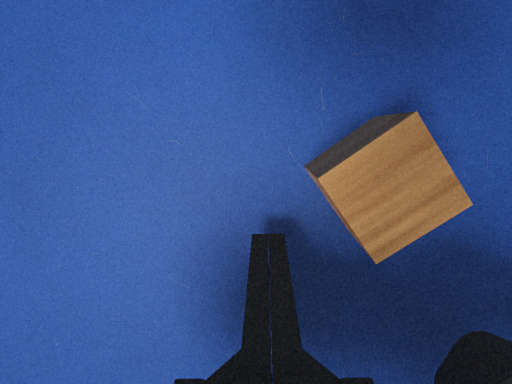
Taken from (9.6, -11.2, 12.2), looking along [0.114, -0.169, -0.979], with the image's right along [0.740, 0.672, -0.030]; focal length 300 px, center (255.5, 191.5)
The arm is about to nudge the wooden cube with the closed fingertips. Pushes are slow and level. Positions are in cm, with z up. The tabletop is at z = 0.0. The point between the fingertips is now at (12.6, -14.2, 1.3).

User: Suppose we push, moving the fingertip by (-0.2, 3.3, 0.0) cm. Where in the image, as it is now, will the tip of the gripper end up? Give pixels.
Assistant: (324, 175)

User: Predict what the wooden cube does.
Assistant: It slides, and turns clockwise by about 20° (seen from above).

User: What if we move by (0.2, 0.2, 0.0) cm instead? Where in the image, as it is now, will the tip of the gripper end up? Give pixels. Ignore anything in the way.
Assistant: (276, 242)

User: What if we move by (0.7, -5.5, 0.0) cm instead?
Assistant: (191, 343)

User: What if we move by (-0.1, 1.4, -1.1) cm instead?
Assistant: (291, 207)
